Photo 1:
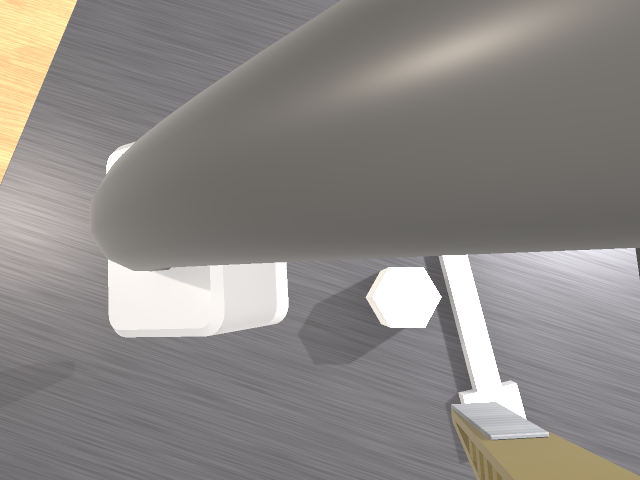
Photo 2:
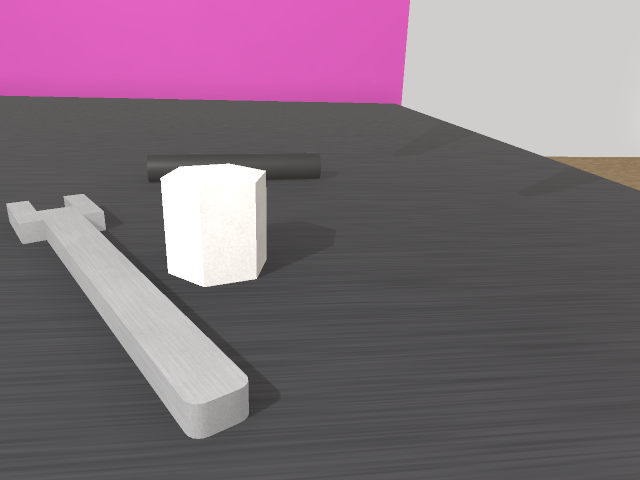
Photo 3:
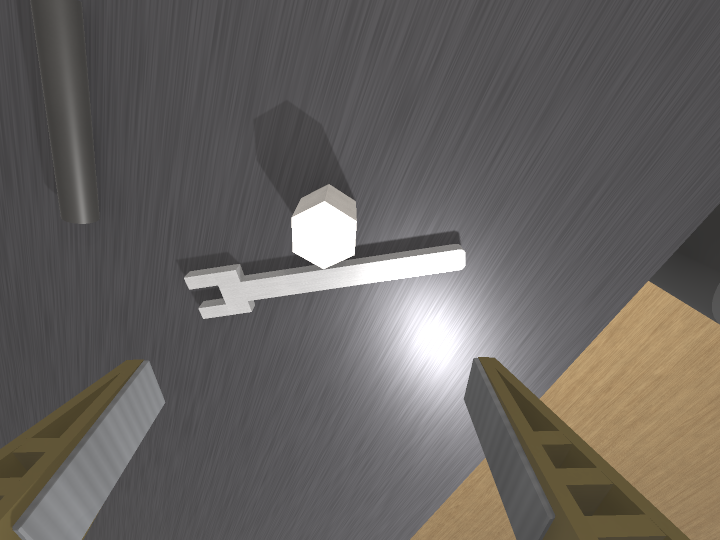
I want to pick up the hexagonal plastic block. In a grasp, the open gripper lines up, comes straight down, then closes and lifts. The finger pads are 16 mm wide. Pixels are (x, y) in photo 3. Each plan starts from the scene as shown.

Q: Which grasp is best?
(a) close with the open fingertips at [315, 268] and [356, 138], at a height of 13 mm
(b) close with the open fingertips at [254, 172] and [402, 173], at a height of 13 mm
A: (a)

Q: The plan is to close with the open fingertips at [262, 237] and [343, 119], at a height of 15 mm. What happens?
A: A finger catches its edge, and pushes it aside.

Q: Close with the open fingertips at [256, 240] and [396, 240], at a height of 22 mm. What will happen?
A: It's held firmly, and lifts cleanly.

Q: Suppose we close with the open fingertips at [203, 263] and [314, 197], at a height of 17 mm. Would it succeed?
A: No.

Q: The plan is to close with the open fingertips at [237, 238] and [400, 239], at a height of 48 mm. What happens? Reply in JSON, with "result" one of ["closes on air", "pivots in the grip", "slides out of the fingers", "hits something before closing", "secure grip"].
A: {"result": "closes on air"}

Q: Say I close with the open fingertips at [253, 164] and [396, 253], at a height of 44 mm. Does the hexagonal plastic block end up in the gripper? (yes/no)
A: no

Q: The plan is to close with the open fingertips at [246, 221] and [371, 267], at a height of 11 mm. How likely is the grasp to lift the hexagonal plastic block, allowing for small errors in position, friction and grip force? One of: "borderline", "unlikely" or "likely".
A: borderline
